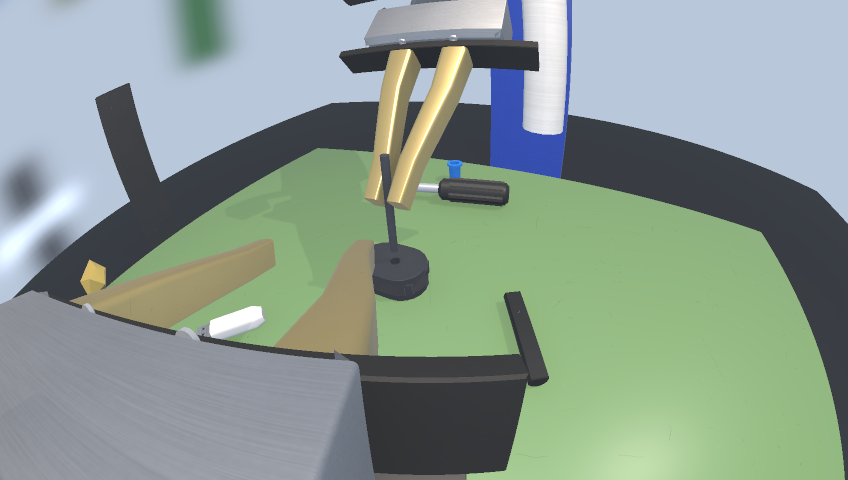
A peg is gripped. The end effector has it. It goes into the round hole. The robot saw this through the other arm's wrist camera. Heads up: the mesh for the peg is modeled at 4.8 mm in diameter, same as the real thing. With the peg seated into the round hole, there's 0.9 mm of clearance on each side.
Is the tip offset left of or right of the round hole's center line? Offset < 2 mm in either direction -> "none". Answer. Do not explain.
none

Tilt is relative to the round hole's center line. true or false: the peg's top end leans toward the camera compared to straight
true

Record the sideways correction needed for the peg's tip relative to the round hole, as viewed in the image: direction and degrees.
Right, 2°
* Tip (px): [394, 250]
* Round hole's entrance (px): [395, 261]
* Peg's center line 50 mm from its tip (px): [386, 173]
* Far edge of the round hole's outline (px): [394, 257]
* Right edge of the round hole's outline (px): [400, 260]
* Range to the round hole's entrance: 19.1 cm
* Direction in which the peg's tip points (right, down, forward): [0.03, 0.79, 0.62]
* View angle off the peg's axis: 50°
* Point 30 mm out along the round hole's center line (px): [388, 218]
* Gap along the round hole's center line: 7.9 mm
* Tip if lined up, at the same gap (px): [393, 250]
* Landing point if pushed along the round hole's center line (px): [395, 260]
